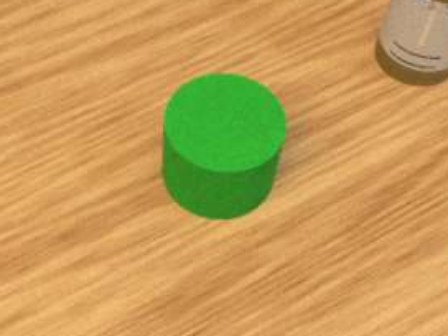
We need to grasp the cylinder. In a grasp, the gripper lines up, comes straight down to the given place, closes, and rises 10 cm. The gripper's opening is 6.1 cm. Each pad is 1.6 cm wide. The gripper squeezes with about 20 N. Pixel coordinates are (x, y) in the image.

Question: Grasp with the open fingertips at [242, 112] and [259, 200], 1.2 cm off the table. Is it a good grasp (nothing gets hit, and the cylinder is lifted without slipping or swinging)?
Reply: No
